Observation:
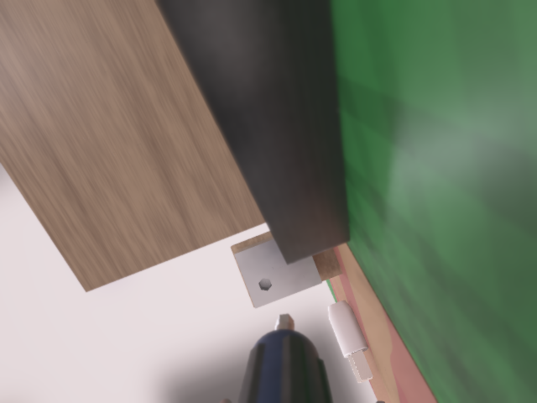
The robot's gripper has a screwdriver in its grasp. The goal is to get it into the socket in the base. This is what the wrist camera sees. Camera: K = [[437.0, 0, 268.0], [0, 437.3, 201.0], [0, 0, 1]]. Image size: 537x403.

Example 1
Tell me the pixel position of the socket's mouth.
(265, 284)
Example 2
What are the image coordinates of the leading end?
(285, 321)
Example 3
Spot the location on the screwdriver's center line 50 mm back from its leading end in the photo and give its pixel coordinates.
(284, 391)
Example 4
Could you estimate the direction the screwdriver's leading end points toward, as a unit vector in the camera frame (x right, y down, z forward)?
[0.04, -0.01, 1.00]
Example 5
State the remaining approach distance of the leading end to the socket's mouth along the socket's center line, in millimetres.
Can't tell exactly from nearly end-on: roughly 59 to 81 mm. A side view would help.
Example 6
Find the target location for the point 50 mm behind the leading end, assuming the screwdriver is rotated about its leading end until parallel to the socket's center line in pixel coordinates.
(288, 389)
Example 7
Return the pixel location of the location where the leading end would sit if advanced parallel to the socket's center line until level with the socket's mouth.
(283, 280)
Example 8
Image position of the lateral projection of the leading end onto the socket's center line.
(258, 326)
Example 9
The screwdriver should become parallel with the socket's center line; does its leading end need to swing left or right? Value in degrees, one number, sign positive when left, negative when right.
1
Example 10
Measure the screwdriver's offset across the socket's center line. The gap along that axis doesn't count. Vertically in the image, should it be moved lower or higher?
Lower
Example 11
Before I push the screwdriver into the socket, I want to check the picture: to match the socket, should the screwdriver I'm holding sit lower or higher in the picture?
lower
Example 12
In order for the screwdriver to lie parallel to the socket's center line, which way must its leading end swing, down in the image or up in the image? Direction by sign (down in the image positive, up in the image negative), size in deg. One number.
0
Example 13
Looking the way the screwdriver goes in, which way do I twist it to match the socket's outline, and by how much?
Clockwise, 17°
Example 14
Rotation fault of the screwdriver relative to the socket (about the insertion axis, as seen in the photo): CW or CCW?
CCW
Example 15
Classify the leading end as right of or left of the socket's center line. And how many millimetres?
right, 8.6 mm
